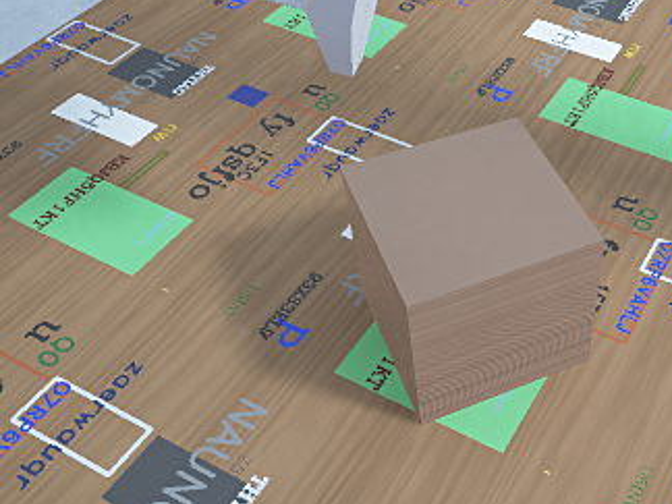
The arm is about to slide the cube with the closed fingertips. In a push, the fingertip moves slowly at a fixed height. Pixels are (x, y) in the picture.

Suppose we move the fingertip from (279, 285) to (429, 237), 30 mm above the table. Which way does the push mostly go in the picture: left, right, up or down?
right

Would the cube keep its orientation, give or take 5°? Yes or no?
No
